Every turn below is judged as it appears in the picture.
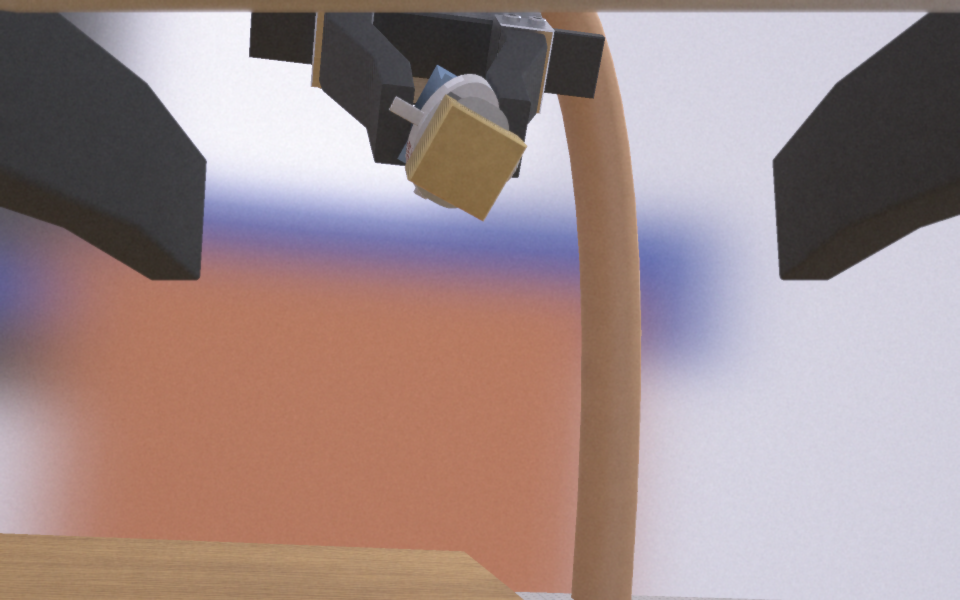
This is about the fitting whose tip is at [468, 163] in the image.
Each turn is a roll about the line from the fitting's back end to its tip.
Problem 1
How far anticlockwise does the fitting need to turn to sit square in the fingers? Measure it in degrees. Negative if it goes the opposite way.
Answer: 23
